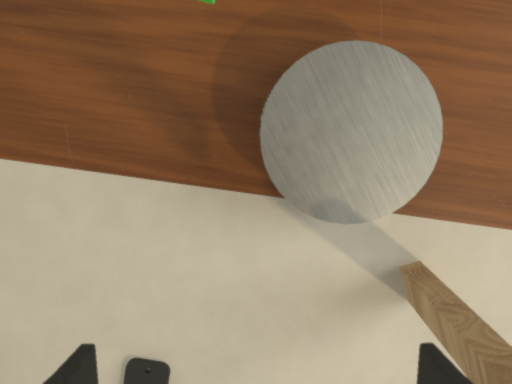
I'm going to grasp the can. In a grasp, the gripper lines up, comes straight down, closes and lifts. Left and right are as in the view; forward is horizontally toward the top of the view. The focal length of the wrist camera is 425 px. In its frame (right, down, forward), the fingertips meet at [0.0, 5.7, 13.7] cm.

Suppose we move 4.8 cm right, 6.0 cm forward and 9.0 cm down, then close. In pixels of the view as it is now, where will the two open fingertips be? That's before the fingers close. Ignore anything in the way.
[250, 153] and [455, 153]

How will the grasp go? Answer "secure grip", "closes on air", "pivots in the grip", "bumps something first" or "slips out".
secure grip
